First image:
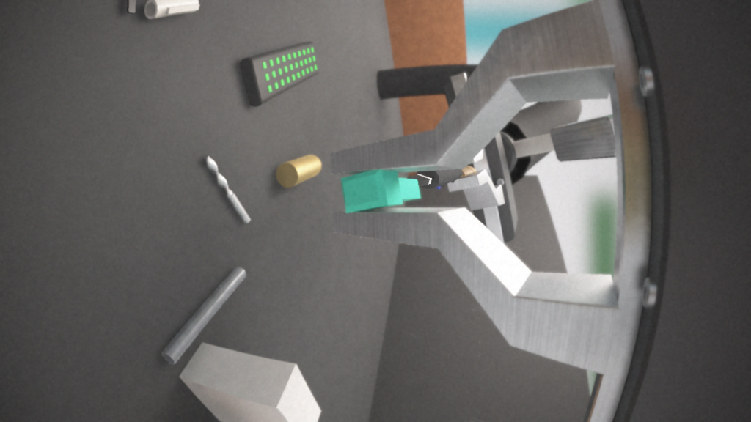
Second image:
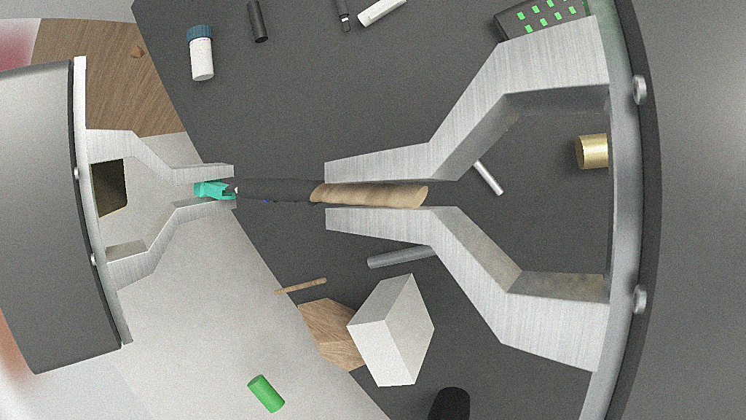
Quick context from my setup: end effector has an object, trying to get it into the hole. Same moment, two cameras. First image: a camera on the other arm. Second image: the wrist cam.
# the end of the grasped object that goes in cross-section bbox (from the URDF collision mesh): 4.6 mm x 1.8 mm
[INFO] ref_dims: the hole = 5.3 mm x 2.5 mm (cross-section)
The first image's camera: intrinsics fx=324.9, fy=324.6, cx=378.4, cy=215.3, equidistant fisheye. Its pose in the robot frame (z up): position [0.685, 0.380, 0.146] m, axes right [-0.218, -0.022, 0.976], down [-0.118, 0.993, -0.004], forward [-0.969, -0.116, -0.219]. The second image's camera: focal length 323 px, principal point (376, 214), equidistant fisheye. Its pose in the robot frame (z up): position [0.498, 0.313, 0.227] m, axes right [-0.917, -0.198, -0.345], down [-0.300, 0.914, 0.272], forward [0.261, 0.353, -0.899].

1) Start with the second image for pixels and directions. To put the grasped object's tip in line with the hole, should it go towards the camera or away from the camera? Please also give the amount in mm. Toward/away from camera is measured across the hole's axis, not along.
away, 2 mm

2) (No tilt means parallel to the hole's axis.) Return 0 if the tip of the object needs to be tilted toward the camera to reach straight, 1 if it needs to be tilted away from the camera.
0

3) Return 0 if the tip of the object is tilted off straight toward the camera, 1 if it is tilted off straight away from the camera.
1

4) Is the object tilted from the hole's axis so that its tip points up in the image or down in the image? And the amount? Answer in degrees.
down, 6.4°

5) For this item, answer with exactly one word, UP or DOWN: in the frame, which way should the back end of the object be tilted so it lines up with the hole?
DOWN

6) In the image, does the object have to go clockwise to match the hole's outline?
Yes.

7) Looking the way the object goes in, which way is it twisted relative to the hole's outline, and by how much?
Counterclockwise, 30.2°

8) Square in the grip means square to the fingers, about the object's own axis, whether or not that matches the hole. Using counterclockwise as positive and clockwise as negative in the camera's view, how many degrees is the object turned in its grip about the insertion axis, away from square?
+30.2°

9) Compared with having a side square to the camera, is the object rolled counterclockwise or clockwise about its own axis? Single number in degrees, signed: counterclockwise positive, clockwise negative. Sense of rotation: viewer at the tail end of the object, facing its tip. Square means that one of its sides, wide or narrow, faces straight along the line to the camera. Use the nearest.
+32.6
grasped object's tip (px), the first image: (412, 181)
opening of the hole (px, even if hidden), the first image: (406, 191)
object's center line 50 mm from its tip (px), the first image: (452, 172)
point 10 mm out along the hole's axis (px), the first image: (418, 191)
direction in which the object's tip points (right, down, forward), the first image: [-0.45, 0.18, -0.87]
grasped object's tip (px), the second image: (228, 187)
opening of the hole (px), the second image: (227, 193)
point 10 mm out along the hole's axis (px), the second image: (239, 196)
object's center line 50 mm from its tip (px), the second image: (309, 190)
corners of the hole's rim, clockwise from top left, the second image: (222, 190), (232, 190), (232, 195), (221, 196)
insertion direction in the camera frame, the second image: [-0.81, -0.20, 0.55]
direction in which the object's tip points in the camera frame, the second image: [-0.82, -0.08, 0.57]
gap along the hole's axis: 3 mm
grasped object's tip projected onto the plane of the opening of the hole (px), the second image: (225, 186)
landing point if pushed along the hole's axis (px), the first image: (408, 181)

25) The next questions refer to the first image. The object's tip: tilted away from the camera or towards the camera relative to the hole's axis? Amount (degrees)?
towards, 1.2°

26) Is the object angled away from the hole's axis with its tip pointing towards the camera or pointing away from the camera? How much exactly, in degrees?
towards, 1.2°

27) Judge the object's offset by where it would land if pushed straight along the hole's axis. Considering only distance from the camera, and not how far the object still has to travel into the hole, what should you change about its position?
Move it farther from the camera
